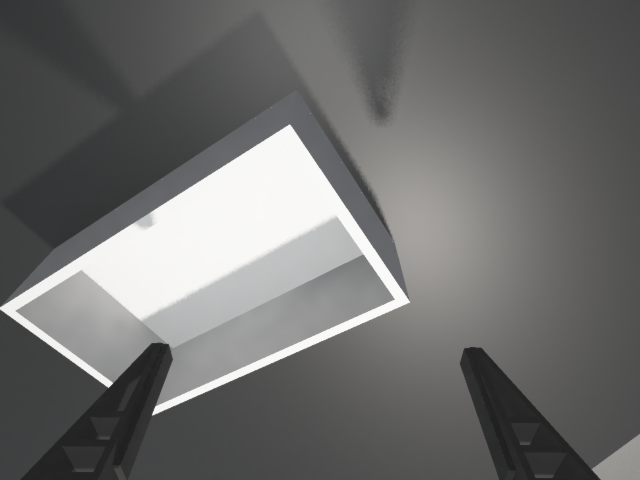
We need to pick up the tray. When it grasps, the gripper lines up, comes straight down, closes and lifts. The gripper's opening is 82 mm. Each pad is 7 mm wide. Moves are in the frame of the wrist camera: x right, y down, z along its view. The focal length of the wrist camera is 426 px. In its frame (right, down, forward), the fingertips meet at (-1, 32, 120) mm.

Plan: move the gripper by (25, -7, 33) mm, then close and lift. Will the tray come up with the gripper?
No.

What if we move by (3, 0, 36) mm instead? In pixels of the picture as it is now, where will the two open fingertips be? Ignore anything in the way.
(212, 325) and (436, 328)

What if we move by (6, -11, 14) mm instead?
(205, 304) and (464, 307)

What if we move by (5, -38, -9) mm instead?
(180, 213) and (493, 217)

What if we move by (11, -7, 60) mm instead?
(246, 298) and (440, 301)

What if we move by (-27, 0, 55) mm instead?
(152, 316) and (352, 319)

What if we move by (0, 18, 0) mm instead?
(172, 416) and (462, 419)

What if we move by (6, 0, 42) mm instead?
(226, 322) and (441, 325)
